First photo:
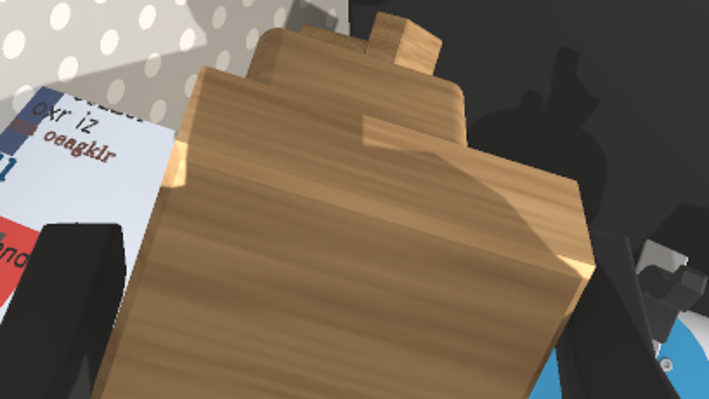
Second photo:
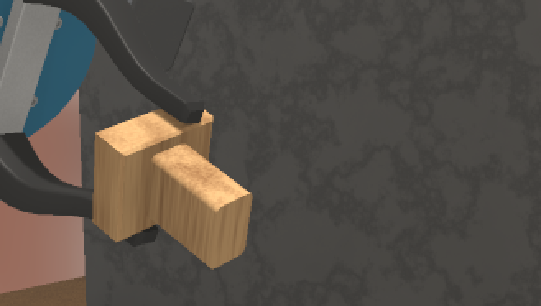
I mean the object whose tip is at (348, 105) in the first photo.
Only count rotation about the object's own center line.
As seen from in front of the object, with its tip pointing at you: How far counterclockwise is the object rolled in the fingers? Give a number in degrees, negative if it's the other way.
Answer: +19
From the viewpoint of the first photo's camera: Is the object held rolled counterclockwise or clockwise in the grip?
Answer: Clockwise
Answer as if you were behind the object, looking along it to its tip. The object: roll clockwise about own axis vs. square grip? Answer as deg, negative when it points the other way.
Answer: +19
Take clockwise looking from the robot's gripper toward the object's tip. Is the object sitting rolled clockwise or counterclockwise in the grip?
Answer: Clockwise
